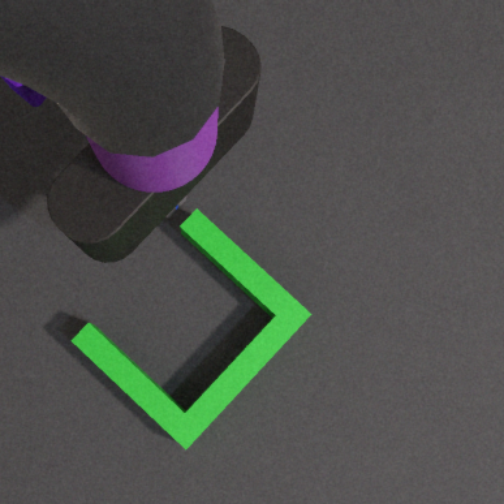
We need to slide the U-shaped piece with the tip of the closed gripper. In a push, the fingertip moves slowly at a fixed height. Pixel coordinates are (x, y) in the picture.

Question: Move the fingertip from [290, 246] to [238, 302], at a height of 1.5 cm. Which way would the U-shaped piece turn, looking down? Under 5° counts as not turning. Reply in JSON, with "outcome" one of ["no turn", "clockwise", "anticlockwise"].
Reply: {"outcome": "no turn"}
